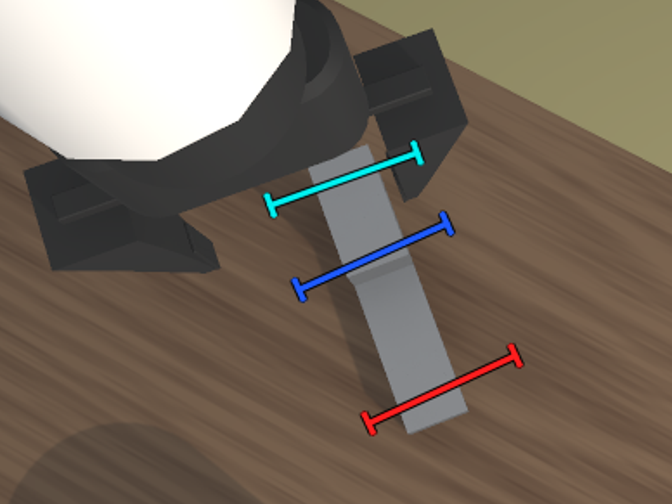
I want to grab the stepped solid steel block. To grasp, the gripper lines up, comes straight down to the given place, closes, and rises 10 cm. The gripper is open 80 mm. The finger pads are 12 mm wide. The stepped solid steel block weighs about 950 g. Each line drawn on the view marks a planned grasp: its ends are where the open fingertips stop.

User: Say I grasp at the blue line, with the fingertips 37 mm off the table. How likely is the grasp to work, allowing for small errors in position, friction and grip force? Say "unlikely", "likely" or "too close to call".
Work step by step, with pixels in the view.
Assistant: Open fingertips: (298, 289) and (446, 223)
Way in: clear.
The fingers overlap it by 6 mm from their tips.
Width at the pads: 32 mm
Once gripped, the pads press on it head-on.
Weight: about 950 g
Center of mass: (378, 260), 2 mm horizontally from the middle of where it's gripped
The pads can hold that.
Answer: likely
